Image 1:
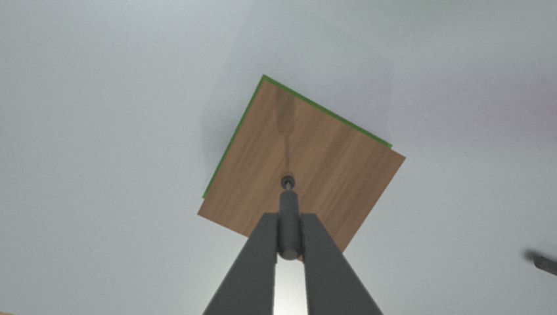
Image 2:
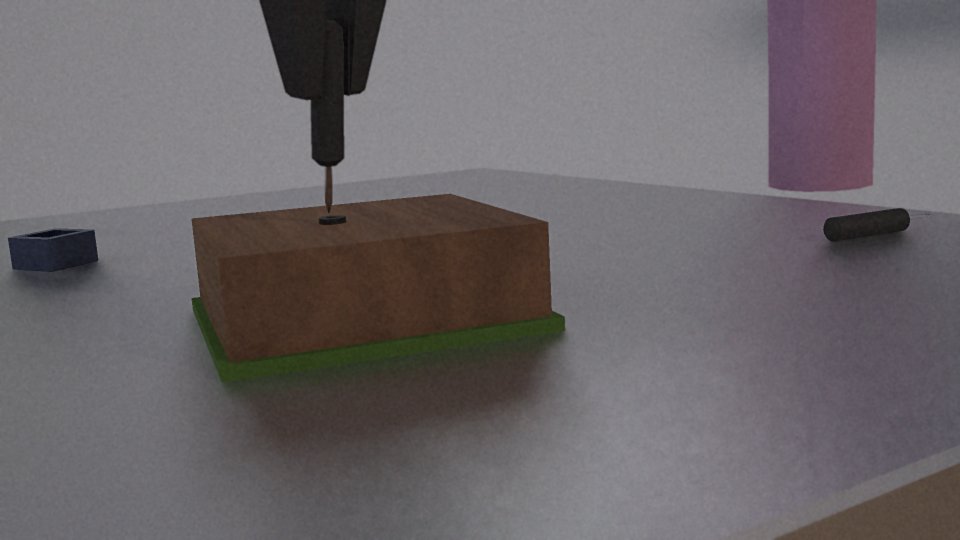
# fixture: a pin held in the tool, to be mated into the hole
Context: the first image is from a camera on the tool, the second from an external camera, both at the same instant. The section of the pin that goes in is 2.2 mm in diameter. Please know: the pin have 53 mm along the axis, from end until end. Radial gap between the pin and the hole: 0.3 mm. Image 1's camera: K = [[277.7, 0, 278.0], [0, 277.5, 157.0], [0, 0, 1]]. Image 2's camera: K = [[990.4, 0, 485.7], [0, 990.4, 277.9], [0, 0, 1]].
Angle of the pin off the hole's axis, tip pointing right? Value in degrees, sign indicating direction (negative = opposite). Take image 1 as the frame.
4

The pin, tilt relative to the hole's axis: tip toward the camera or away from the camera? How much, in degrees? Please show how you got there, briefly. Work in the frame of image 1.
Tip at [288, 181]
50 mm back along its center line: [290, 248]
If it were straight, that would be at [296, 230]
The difference has a component of 18.1 px away from the camera
At about 2.47 px/mm, that's 18.1 / 2.47 = 7.3 mm
Its back end leans asin(7.3 / 50) = 8° that way, so its tip points toward the camera
So: 8° toward

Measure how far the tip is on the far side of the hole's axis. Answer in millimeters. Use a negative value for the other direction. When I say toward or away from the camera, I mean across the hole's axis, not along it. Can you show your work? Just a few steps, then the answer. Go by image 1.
Image 1: tip at [288, 181], hole at [288, 183]
Image 2: tip at [328, 213], hole at [332, 217]
Let g be the gap along the axis, d the offset away from image 1's camera, and s the offset to the right in image 1
s ≈ 0.2 mm
In image 1 it looks -0.9 mm out along the axis: 0.35 g + 0.94 d = -0.9
In image 2 it looks 1.2 mm out along the axis: 0.99 g - 0.09 d + 0.1 s = 1.2
Solving: g = 1.1 mm, d = -1.4 mm
So: -1.4
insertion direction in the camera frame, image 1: [-0.02, -0.26, 0.97]
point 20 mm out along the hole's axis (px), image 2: [326, 146]
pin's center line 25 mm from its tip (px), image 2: [327, 126]
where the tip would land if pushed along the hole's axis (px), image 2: [329, 217]
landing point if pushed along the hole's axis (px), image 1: [288, 181]
